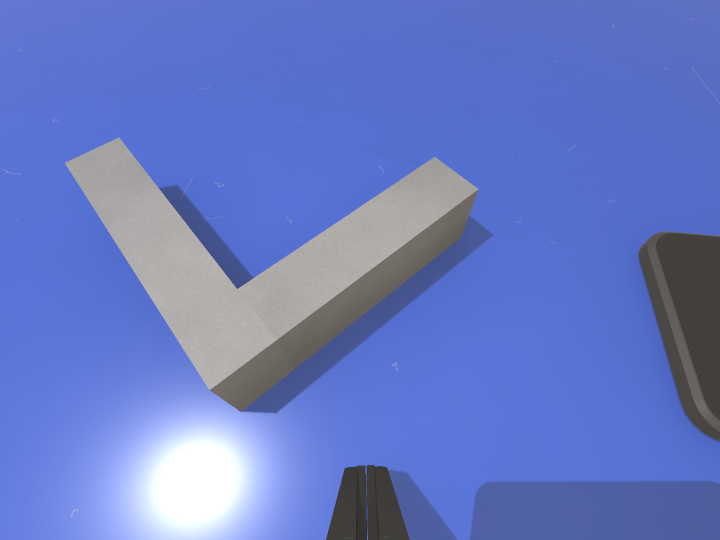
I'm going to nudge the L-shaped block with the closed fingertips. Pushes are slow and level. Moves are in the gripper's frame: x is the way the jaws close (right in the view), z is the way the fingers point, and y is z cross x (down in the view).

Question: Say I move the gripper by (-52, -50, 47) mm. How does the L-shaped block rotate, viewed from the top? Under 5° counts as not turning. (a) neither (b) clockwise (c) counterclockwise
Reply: b

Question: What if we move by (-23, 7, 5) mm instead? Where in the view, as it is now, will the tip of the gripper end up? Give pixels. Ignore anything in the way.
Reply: (282, 485)

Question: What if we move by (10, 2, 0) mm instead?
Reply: (405, 483)

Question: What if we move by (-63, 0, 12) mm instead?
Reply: (145, 450)

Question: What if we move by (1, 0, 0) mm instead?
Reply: (368, 476)
